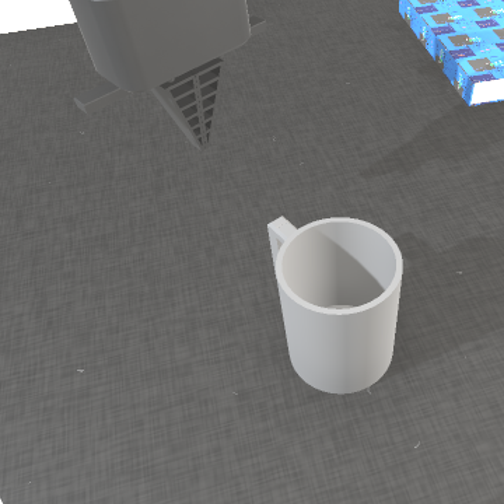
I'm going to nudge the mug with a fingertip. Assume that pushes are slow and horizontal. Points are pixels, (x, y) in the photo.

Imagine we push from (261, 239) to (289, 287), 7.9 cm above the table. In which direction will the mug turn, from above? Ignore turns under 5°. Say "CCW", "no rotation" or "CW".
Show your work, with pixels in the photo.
In the photo, it goes mostly down.
The center of mass is at (333, 307). Projected to the push's height, it's at (332, 266).
The push's line passes left of the center of mass.
Pushing down, left of the center of mass, turns it counterclockwise.
Answer: CCW
